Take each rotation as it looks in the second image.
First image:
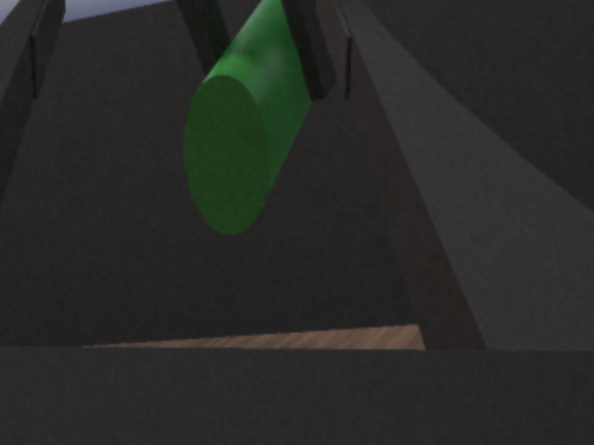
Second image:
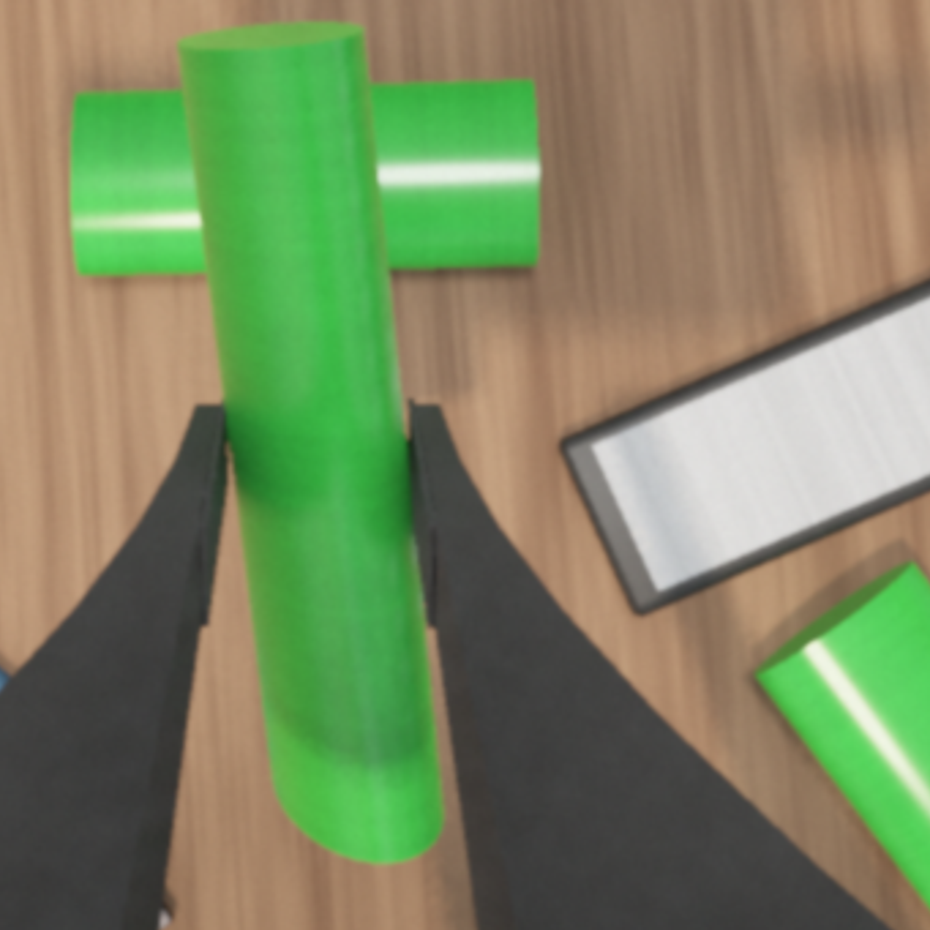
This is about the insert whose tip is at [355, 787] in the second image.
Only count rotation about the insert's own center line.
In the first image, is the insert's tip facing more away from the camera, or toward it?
toward

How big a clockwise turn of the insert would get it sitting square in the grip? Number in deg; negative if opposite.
16
